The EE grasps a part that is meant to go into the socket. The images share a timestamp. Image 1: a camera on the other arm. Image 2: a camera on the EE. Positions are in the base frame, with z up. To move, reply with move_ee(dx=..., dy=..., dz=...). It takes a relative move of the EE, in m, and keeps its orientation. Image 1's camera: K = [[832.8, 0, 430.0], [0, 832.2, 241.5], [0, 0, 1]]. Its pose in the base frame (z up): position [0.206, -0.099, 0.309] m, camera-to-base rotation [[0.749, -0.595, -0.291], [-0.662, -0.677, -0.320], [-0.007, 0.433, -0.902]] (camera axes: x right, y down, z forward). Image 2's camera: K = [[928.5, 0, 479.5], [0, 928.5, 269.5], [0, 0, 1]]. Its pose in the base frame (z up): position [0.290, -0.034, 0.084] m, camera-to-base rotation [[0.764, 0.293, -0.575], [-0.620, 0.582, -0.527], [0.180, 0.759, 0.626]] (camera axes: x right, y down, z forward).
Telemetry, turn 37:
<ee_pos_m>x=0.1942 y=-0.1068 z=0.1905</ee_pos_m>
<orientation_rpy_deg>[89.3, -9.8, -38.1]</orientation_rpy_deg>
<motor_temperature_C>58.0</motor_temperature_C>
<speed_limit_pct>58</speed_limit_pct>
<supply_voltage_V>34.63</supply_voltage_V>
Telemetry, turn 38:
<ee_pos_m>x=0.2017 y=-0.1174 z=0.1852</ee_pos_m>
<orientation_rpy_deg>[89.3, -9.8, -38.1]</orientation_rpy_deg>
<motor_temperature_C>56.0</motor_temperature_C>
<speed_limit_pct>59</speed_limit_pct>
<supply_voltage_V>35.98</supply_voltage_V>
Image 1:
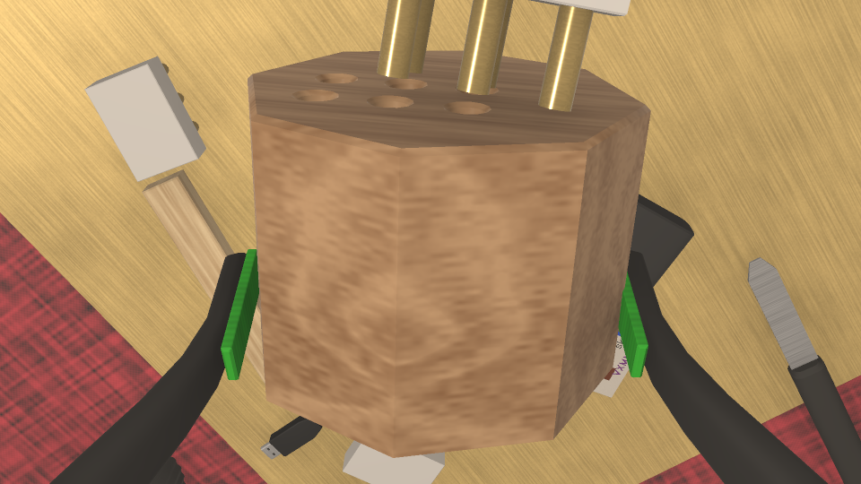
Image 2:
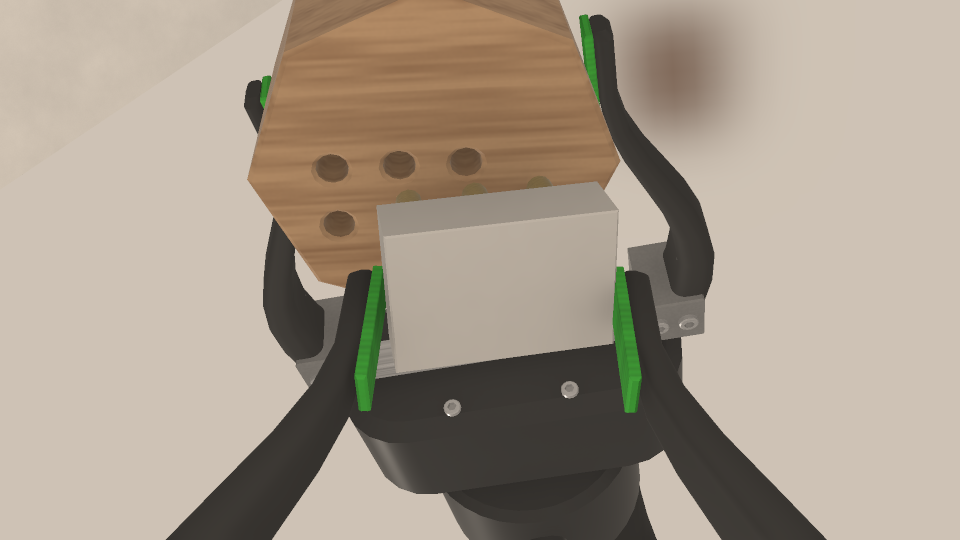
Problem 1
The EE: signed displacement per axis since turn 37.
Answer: x=0.0075 y=-0.0106 z=-0.0053
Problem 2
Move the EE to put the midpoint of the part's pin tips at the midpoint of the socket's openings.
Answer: move_ee(dx=-0.0110, dy=0.0061, dz=-0.0073)
